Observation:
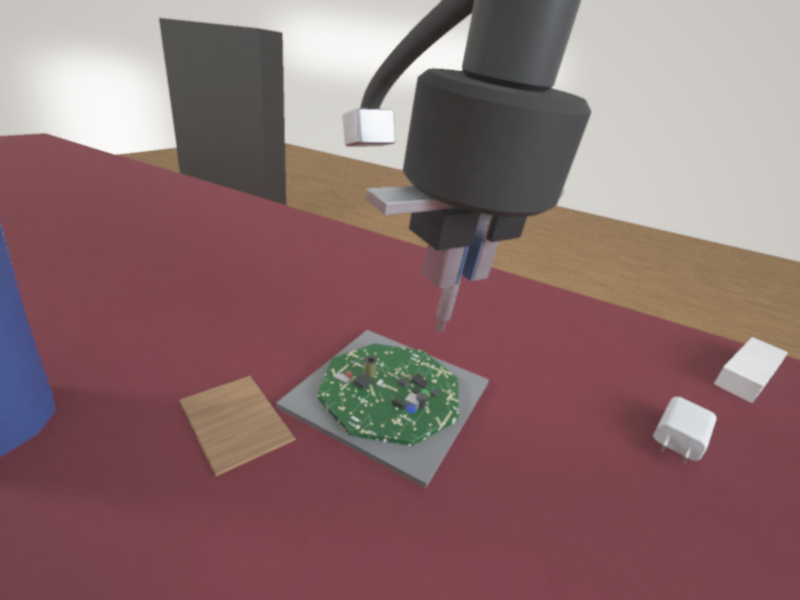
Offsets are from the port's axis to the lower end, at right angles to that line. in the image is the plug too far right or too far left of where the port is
too far right

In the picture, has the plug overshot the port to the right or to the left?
It has overshot to the right.

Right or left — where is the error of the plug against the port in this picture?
Right

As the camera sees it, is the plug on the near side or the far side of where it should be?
the near side

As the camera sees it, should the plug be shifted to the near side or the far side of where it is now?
the far side

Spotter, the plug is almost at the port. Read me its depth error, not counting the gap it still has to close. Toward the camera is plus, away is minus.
+6.1 mm

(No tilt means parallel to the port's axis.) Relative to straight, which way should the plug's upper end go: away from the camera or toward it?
Its upper end should go away from the camera.

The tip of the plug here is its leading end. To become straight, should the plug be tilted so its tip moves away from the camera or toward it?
It should be tilted so its tip moves toward the camera.

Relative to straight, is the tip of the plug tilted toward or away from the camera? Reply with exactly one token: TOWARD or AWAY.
AWAY

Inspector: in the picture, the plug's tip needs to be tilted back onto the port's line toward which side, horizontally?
Right

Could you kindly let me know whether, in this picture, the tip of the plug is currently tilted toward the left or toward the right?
The tip is tilted toward the left.

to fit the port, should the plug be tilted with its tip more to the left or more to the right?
right
